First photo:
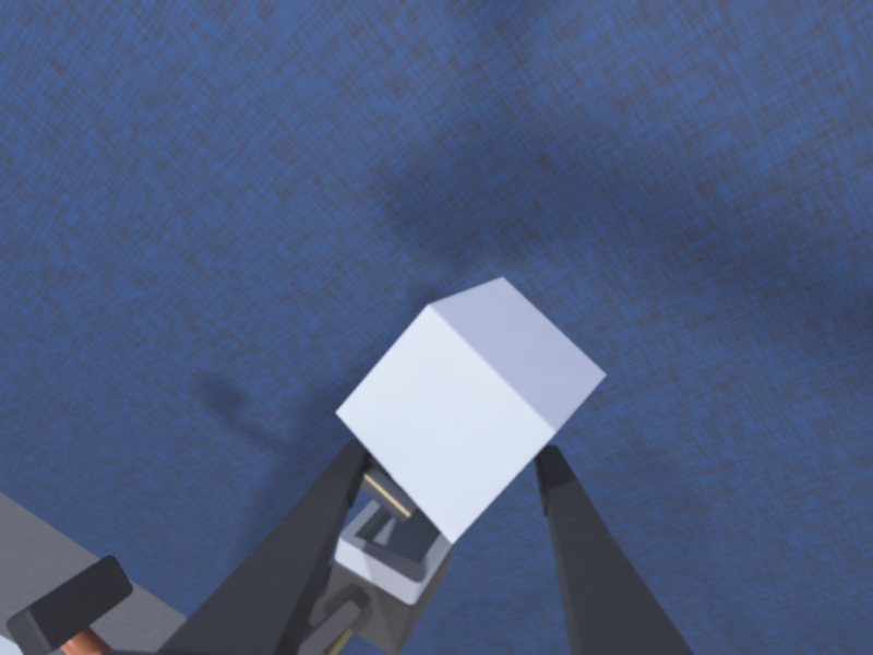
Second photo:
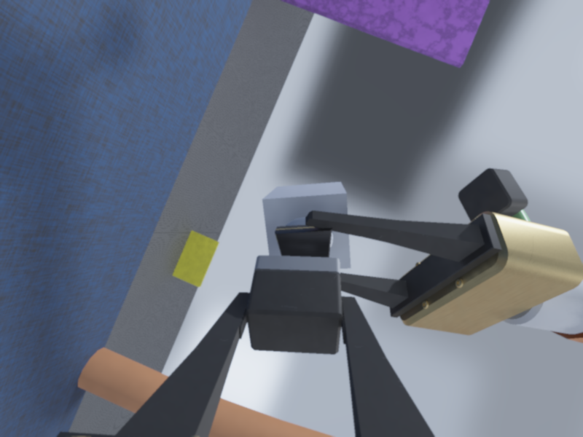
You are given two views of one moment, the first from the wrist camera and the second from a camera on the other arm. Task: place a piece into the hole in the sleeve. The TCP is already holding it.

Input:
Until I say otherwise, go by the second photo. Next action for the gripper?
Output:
Tilt the piece's rear end 2.9° to the left and 20.3° toward the viewer, pivoting on its tip. Turn it 6.5° anticlockwise, as seen from its rear end. Shift the piece 2.4 mm to the left and 5.7 mm away from the viewer. Then push it straight in.
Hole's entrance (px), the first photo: [408, 522]
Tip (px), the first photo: [400, 482]
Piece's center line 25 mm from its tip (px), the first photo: [441, 436]
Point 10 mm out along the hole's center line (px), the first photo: [415, 499]
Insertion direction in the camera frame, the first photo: [-0.25, 0.88, 0.40]
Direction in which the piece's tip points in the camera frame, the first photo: [-0.52, 0.69, 0.50]
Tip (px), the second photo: [304, 248]
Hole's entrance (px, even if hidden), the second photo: [297, 277]
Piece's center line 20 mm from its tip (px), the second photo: [306, 236]
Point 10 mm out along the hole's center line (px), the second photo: [299, 263]
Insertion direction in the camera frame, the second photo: [-0.07, 0.61, -0.79]
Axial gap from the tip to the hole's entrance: 15.5 mm
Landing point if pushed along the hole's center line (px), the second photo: [303, 270]
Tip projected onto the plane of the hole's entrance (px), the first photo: [389, 518]
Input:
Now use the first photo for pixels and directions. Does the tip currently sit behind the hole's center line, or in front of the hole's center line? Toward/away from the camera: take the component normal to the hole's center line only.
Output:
In front
